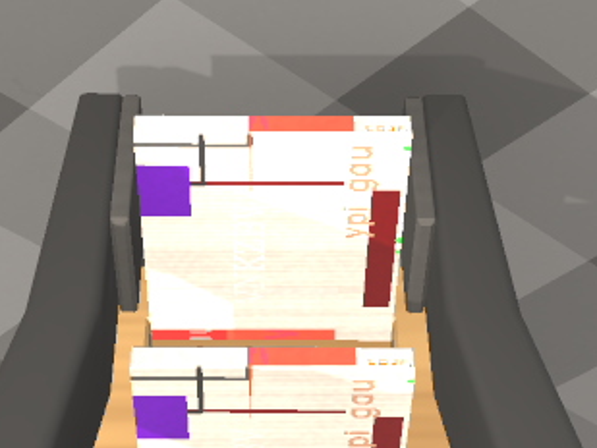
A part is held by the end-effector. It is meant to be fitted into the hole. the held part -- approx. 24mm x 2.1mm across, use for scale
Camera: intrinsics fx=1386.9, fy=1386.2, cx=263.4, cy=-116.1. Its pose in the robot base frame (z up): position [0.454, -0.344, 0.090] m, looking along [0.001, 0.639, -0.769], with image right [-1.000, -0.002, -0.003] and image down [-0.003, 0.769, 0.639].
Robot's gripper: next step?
It's lined up and straight, so slide it straight in.

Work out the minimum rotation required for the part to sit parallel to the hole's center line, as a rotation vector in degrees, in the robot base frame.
[0, 0, 0]

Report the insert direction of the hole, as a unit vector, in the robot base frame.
[0.00, 1.00, 0.00]

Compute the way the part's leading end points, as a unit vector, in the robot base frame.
[0.00, 1.00, 0.00]
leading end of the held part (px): (271, 331)
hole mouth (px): (271, 333)
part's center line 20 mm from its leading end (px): (272, 209)
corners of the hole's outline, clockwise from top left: (149, 320), (392, 321), (394, 346), (148, 345)
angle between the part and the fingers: 90°
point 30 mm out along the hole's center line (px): (272, 140)
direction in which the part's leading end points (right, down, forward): [0.00, 0.77, 0.64]

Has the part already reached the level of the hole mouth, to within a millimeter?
yes
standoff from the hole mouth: 0.2 mm
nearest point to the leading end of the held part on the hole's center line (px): (271, 332)
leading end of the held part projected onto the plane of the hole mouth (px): (271, 332)
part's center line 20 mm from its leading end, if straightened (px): (272, 209)
